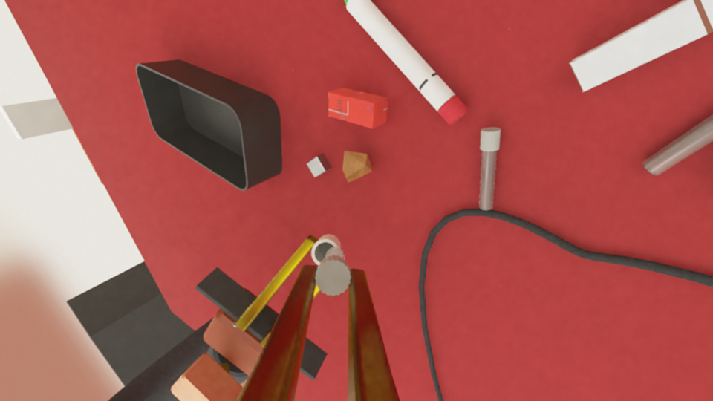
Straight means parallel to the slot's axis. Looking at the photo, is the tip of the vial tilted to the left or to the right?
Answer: To the left.
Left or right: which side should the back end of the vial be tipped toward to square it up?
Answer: Left
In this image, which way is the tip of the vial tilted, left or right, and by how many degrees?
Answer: Left, 2 degrees
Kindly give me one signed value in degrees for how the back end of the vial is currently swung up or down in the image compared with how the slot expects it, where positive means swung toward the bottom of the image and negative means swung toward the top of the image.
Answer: -2°
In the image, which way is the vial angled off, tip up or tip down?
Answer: Tip down
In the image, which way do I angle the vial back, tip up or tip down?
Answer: Tip up
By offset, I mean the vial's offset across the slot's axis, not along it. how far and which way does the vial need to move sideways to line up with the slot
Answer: 5.4 mm left
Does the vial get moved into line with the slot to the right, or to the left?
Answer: left
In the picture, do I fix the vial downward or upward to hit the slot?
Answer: Fix it upward in the picture.
